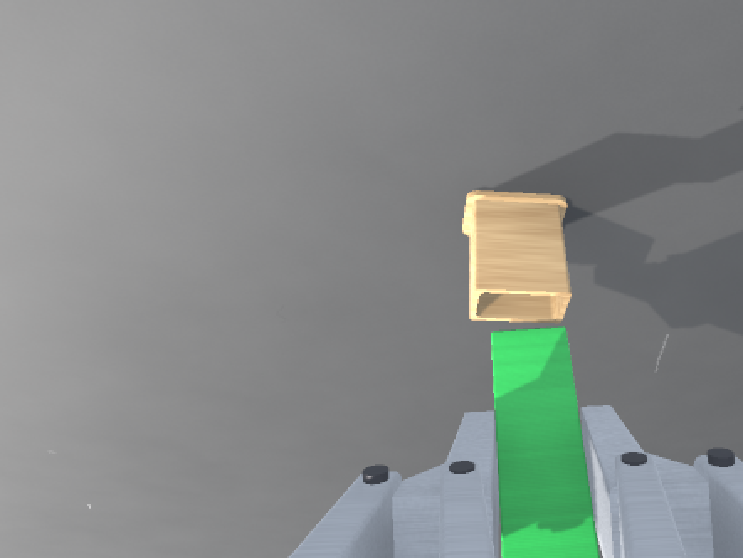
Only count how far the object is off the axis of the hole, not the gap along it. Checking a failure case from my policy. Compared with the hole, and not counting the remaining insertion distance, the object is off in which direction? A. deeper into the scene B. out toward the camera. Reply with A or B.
A
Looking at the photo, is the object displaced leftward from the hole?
No
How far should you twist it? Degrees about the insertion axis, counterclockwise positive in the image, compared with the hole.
-10
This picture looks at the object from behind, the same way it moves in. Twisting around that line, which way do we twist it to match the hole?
Clockwise.
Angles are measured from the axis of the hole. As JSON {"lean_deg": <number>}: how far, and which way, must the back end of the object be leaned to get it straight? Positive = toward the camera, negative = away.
{"lean_deg": -2}
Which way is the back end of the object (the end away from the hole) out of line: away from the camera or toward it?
Toward it
